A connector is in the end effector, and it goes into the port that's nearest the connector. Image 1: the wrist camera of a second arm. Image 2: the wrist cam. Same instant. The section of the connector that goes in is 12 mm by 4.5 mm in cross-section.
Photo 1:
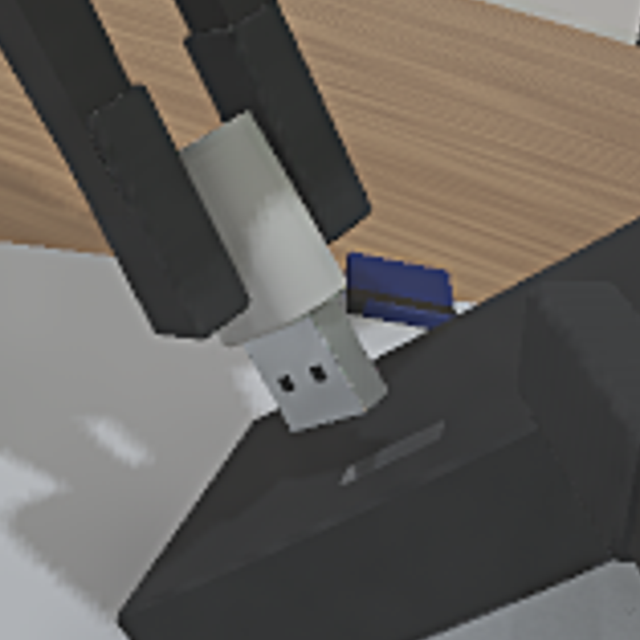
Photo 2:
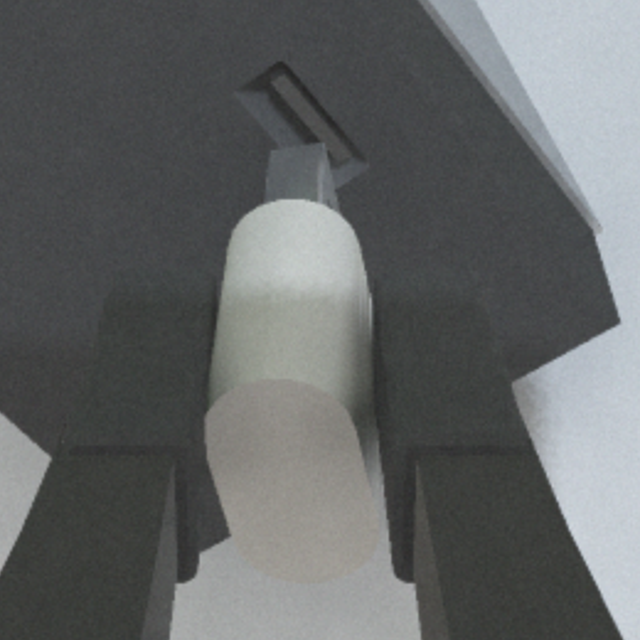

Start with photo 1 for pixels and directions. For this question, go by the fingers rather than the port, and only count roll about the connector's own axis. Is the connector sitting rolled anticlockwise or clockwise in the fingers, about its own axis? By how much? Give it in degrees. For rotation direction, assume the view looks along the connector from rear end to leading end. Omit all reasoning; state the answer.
Anticlockwise, 12 degrees
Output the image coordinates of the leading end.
[340, 413]
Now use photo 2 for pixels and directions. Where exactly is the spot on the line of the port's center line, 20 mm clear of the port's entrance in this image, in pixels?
[306, 268]
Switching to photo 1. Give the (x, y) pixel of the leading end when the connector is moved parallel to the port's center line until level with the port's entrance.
[369, 458]
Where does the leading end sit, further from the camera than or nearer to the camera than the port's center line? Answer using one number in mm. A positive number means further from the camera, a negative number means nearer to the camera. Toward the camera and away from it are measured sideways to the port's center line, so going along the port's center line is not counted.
3
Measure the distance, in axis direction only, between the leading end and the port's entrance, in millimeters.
6 mm
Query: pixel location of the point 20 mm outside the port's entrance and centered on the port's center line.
[292, 295]
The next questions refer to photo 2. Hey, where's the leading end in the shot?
[311, 208]
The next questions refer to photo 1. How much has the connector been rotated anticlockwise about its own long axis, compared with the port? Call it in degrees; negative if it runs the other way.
-25
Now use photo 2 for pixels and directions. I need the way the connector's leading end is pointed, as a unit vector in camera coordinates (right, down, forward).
[0.05, -0.55, 0.83]
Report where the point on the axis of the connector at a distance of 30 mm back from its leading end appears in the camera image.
[294, 455]
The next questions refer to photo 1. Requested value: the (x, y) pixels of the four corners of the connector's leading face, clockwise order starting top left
[292, 434], [316, 413], [390, 392], [366, 414]
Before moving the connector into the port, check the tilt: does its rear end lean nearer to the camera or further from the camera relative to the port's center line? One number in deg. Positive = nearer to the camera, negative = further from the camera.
-1
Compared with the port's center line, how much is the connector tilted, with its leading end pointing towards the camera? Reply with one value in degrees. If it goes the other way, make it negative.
1
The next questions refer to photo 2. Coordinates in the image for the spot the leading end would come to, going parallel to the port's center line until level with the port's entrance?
[310, 170]
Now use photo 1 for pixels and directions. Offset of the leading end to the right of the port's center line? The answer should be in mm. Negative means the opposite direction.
-2
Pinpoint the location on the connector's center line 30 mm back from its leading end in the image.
[199, 170]
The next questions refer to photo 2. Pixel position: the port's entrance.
[303, 129]
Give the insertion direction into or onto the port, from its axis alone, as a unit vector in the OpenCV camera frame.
[0.00, -0.56, 0.83]
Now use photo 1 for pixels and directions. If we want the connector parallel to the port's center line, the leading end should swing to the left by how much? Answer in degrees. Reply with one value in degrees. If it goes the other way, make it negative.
-3
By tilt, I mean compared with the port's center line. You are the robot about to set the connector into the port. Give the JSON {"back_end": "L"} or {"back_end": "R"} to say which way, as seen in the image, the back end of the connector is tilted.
{"back_end": "R"}
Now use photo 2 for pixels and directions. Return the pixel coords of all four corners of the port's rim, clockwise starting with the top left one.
[232, 92], [282, 58], [372, 166], [323, 196]
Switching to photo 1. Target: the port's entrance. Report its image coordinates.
[393, 452]
